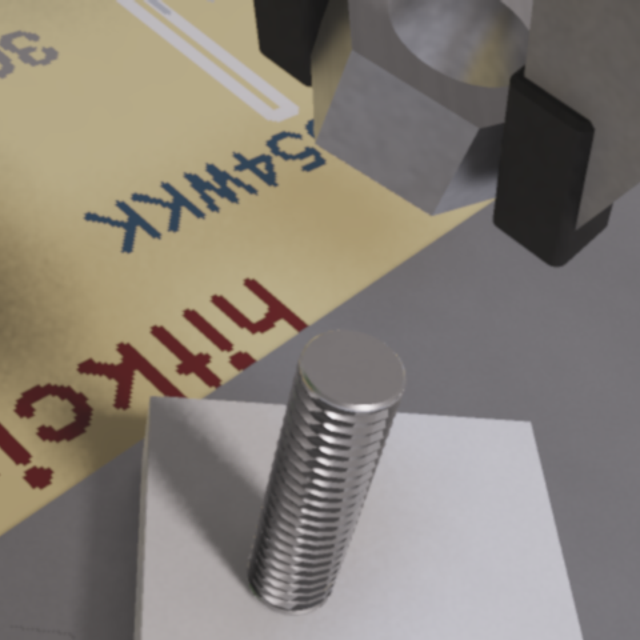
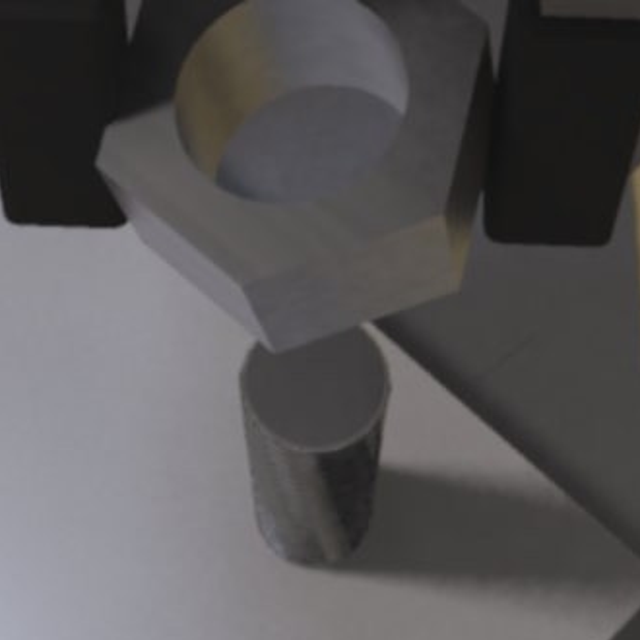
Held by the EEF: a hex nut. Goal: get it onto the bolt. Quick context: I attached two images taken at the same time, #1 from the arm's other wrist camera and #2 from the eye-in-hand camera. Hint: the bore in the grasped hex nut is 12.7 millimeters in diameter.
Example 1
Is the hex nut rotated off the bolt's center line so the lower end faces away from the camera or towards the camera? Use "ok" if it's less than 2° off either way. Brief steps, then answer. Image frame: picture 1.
Lower end at [419, 122]
10 mm back along its center line: [462, 32]
If it were straight, that would be at [449, 19]
The difference has a component of 6.3 px towards the camera
At about 6.22 px/mm, that's 6.3 / 6.22 = 1.0 mm
Its top leans asin(1.0 / 10) = 6° that way, so its lower end points away from the camera
So: Away

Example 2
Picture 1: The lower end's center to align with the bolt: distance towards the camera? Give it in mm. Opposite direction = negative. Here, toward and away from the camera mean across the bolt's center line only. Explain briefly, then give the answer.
Picture 1: lower end at [419, 122], bolt at [353, 366]
Picture 2: lower end at [319, 181], bolt at [315, 378]
Let g be the gap along the axis, d the offset away from picture 1's camera, and s the offset to the right in picture 1
s ≈ -0.7 mm
In picture 1 it looks 21.8 mm out along the axis: 0.7 g + 0.71 d = 21.8
In picture 2 it looks 11.6 mm out along the axis: 0.33 g - 0.81 d - 0.49 s = 11.6
Solving: g = 32.0 mm, d = -0.9 mm
So: -0.9
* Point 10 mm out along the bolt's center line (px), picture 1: [374, 299]
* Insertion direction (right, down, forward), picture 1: [-0.23, 0.66, 0.71]
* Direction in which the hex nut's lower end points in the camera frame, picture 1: [-0.34, 0.55, 0.77]
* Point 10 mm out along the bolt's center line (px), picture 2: [316, 332]
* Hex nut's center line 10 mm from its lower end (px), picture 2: [290, 96]
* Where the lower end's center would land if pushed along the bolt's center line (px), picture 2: [315, 363]
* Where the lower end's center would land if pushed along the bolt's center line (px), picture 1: [345, 371]
